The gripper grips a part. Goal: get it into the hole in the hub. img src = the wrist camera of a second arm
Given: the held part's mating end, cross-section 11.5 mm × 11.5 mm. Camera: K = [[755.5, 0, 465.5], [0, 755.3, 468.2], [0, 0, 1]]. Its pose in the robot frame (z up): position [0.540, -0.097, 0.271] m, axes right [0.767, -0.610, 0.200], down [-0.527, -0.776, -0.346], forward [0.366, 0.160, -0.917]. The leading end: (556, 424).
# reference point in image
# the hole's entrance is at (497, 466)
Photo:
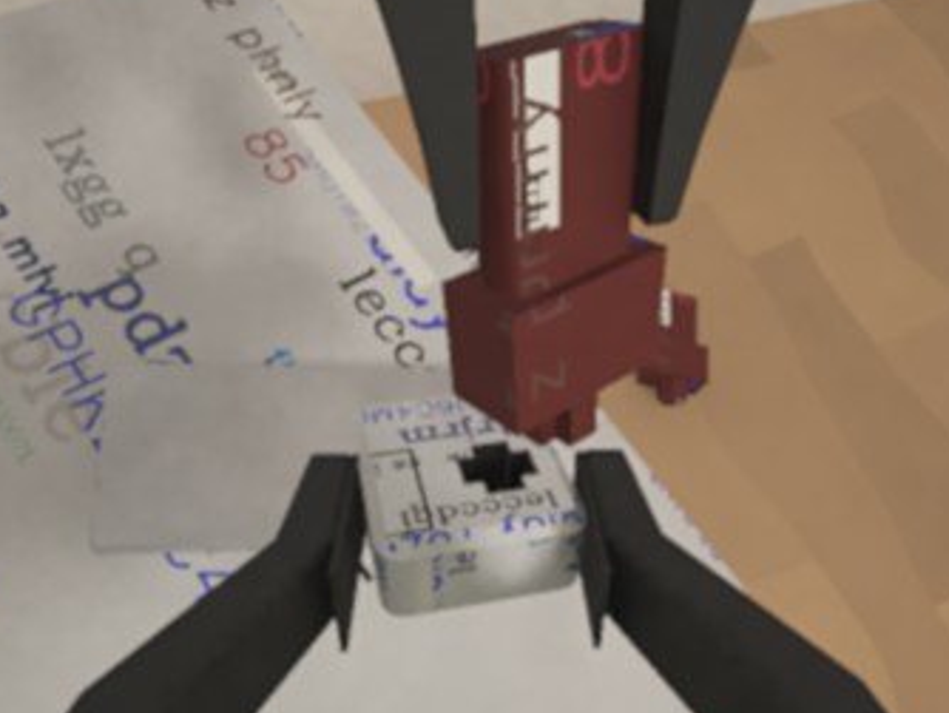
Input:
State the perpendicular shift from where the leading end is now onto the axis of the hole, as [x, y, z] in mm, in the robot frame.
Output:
[-1.7, 9.5, -4.9]
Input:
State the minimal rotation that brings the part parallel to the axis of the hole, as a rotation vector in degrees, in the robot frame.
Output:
[4, 2, -2]
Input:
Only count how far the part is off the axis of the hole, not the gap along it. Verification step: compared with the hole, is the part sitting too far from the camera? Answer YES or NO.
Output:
NO
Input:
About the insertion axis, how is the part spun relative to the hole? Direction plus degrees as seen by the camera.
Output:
CCW 25.5°
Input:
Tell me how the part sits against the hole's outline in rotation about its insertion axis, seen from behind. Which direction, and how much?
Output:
Counterclockwise, 25.5 degrees
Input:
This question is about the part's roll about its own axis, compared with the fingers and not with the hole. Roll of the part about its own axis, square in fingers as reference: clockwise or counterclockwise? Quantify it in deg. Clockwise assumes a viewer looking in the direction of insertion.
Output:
Counterclockwise, 25.5 degrees
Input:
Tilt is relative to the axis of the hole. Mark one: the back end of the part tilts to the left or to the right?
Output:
left
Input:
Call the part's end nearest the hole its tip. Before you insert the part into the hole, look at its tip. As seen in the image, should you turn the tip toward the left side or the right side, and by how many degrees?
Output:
The left side, 5.1 degrees
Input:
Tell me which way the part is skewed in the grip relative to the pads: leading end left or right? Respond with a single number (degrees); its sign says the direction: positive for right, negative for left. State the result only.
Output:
1.8
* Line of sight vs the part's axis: 53.6 degrees
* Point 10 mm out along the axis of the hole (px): (499, 419)
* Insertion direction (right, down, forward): [-0.01, 0.75, 0.66]
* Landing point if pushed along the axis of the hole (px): (548, 495)
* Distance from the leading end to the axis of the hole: 11 mm
